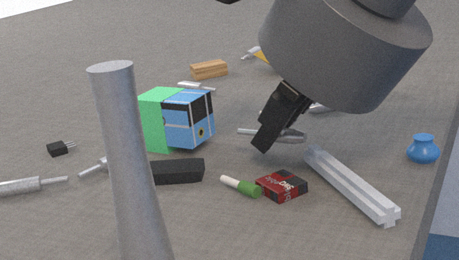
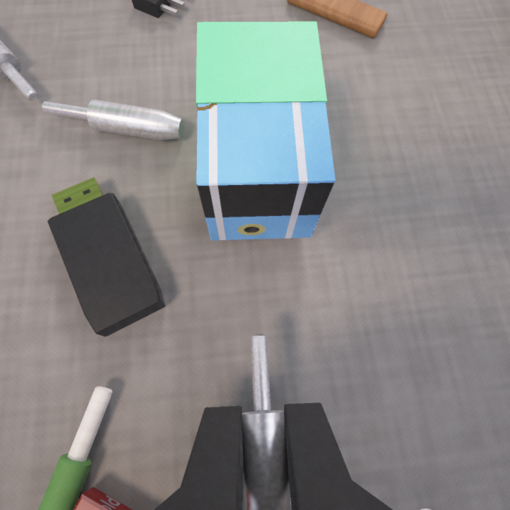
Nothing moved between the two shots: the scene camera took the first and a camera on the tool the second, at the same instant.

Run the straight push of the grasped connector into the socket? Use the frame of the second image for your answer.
No. Shift the grasped connector 0.6 mm left and 3.8 mm to the far side. Then slide it straight in.
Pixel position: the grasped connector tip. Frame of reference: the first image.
(237, 131)
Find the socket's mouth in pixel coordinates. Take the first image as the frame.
(201, 132)
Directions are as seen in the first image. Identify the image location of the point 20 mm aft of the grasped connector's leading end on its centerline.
(264, 133)
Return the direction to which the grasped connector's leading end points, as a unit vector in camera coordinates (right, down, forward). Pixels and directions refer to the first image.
[-0.86, -0.08, 0.50]
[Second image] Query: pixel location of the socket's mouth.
(251, 229)
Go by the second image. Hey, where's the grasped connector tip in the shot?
(258, 334)
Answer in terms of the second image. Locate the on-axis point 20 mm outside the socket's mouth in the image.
(254, 298)
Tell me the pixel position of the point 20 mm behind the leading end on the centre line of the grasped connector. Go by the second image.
(263, 421)
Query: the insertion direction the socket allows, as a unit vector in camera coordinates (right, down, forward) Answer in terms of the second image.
[-0.04, -0.94, 0.32]
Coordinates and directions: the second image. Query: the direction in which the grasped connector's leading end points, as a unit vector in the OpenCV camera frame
[-0.06, -0.94, 0.33]
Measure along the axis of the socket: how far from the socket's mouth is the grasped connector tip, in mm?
30.1 mm
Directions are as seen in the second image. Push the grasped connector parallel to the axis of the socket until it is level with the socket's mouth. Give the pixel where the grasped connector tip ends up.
(253, 224)
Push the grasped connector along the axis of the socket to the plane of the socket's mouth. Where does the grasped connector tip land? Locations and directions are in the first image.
(200, 127)
